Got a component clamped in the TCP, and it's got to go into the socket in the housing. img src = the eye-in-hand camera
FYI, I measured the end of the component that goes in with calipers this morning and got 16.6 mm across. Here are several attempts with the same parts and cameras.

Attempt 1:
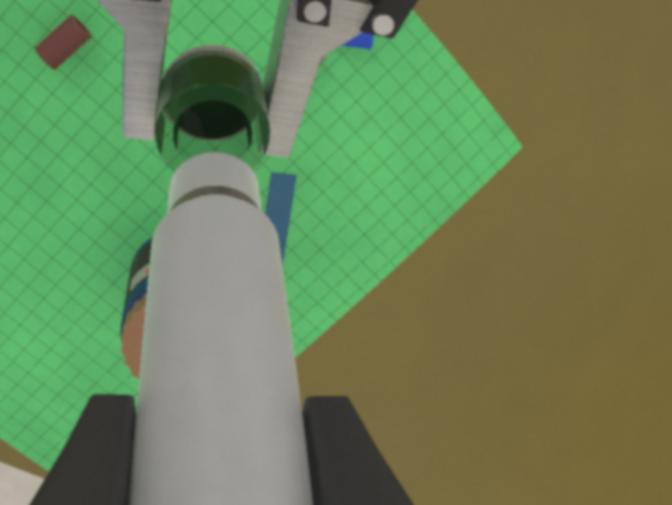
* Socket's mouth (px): (212, 136)

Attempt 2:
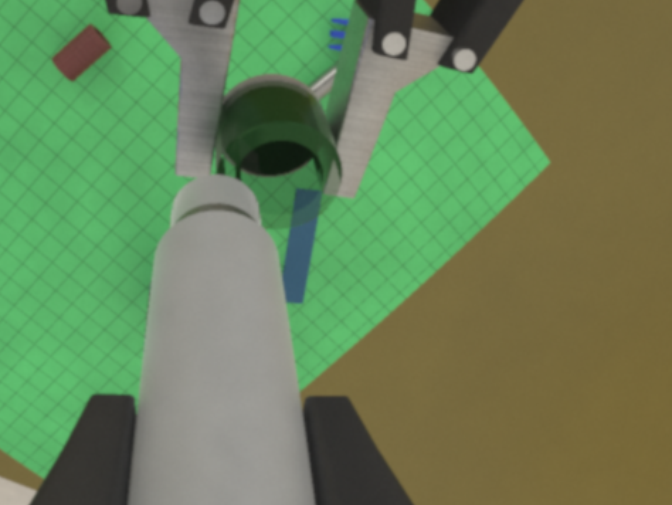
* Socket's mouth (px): (279, 178)

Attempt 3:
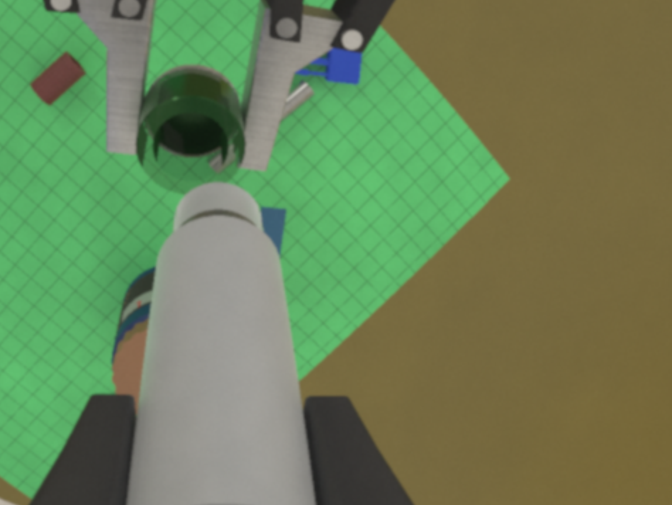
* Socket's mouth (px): (190, 147)
